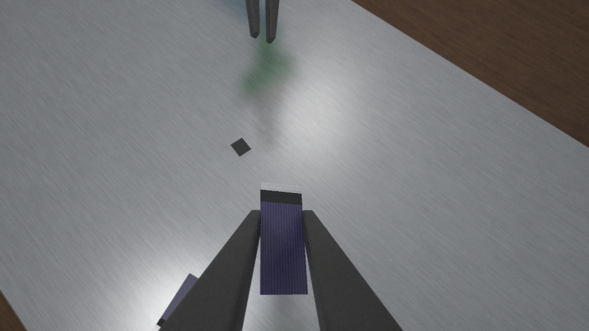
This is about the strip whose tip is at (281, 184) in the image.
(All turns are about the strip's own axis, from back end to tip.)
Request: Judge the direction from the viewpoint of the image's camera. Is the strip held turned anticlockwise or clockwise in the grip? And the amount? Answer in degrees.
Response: clockwise, 18 deg
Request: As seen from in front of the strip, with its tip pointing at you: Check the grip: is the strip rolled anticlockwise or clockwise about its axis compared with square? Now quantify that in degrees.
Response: anticlockwise, 18 deg
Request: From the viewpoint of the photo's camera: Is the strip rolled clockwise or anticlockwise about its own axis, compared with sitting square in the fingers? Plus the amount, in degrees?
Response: clockwise, 18 deg
